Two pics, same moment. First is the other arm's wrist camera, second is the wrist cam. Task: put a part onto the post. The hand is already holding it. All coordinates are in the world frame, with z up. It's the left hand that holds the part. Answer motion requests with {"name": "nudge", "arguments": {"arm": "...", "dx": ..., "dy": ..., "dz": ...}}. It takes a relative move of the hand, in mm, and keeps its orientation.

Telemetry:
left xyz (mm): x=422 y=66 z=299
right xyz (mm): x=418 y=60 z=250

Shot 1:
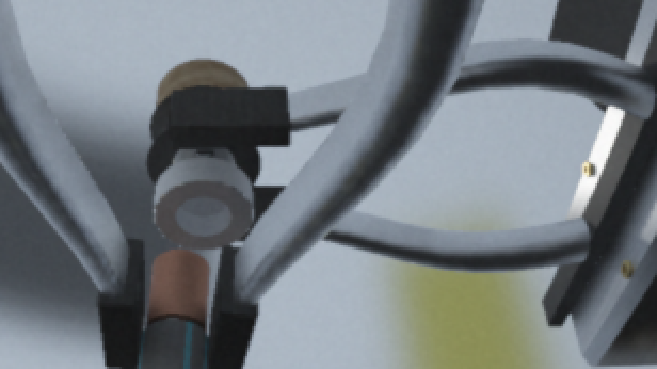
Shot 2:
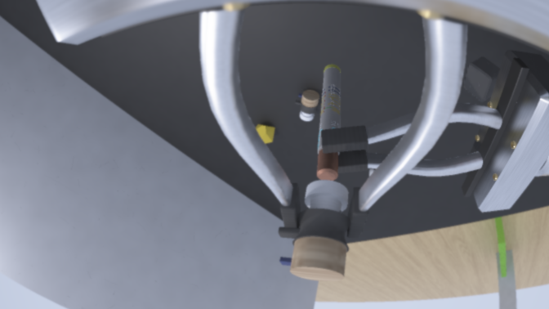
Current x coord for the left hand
422
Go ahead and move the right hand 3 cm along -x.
{"name": "nudge", "arguments": {"arm": "right", "dx": -30, "dy": 0, "dz": 0}}
